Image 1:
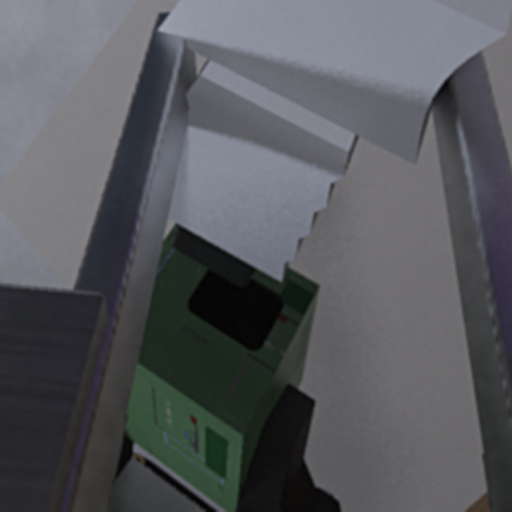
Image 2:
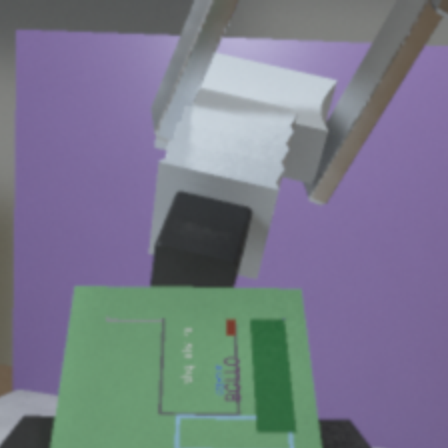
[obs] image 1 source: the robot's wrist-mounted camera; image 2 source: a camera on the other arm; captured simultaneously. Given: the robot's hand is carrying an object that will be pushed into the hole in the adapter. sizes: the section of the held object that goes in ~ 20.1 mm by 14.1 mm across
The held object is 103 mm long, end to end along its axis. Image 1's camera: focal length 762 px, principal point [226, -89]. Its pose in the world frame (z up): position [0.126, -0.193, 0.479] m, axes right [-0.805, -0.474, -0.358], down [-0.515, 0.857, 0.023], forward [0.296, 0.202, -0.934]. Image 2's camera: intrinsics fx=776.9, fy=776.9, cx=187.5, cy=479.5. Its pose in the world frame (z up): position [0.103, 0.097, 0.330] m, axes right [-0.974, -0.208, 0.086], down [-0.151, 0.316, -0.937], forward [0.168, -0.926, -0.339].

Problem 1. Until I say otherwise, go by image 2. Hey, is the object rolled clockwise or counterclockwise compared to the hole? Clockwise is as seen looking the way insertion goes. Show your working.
Across its tip, its midline runs from [153, 267] to [231, 286]
Matched to the hole, that would run from [153, 271] to [232, 282]
So it's rolled about 7° counterclockwise
Answer: counterclockwise
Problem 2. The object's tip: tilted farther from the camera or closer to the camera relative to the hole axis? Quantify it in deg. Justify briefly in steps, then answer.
Tip at [192, 277]
50 mm back along its center line: [227, 172]
If it were straight, that would be at [193, 162]
The difference has a component of 8.4 px farther from the camera
At about 3.35 px/mm, that's 8.4 / 3.35 = 2.5 mm
Its rear end leans asin(2.5 / 50) = 3° that way, so its tip points closer to the camera
Answer: 3 degrees closer
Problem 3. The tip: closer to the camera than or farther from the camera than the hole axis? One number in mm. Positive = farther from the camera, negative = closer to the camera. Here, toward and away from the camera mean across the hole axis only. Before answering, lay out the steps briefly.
Image 2: tip at [192, 277], hole at [208, 381]
Image 1: tip at [218, 242], hole at [235, 303]
Let g be the gap along the axis, d the offset away from image 2's camera, and s the offset to the right in image 2
s ≈ -3.7 mm
In image 2 it looks 24.7 mm out along the axis: 0.71 g - 0.7 d - 0.01 s = 24.7
In image 1 it looks 12.5 mm out along the axis: 0.43 g + 0.79 d - 0.43 s = 12.5
Solving: g = 31.5 mm, d = -3.3 mm
Answer: -3.3
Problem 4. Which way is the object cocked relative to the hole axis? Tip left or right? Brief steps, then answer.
Tip at [192, 277]
50 mm back along its center line: [227, 172]
If it were straight, that would be at [193, 162]
The difference has a component of 34.7 px right
At about 3.61 px/mm, that's 34.7 / 3.61 = 9.6 mm
Its rear end leans asin(9.6 / 50) = 11° that way, so its tip points left
Answer: left
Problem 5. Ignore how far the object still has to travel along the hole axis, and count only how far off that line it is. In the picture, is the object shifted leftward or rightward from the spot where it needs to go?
It's shifted leftward.
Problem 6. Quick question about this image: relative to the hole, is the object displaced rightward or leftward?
It's displaced leftward.
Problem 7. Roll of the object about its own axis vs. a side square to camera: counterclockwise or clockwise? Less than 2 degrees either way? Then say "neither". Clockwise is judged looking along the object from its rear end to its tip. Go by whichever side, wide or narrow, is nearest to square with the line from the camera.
clockwise
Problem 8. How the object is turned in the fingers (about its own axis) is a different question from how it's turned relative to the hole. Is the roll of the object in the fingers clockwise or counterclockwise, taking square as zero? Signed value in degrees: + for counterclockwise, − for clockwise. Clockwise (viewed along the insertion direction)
-18
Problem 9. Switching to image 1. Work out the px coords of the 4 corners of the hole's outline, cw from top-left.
[216, 256], [288, 299], [257, 355], [183, 307]
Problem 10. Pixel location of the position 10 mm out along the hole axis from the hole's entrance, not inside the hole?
[237, 284]
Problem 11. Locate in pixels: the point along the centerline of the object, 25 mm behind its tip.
[242, 189]
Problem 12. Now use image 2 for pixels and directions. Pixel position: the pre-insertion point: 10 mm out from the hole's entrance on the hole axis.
[208, 349]
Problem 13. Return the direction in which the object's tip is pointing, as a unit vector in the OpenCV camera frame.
[-0.20, 0.75, -0.63]
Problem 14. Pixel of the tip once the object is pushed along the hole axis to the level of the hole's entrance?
[191, 370]
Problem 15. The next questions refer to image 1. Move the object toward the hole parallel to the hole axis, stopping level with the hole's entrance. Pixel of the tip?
[217, 306]
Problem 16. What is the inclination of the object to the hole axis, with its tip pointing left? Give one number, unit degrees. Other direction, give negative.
11
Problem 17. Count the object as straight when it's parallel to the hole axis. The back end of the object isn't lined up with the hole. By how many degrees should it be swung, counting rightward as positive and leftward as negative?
-11°
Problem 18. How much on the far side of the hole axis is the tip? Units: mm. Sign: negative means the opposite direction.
-1.1
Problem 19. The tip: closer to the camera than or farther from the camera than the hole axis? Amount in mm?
1.1 mm closer
